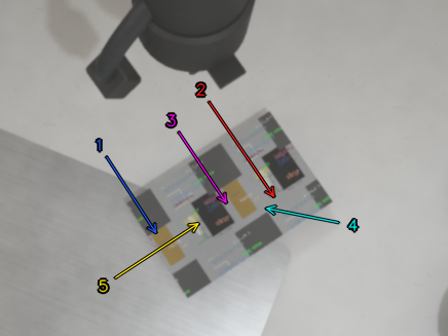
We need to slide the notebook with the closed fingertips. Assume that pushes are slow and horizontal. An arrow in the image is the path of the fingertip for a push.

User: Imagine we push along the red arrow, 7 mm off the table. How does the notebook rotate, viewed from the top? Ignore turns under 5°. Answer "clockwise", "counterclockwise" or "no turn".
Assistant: clockwise
